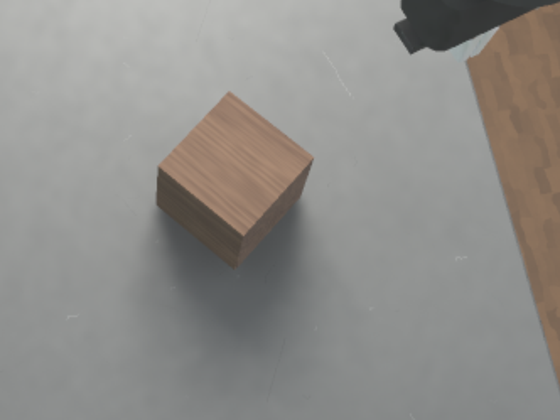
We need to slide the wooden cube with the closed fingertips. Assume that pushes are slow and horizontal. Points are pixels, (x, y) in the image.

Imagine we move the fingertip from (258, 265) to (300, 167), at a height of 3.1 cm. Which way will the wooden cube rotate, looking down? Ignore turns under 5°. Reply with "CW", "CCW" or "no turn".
CCW
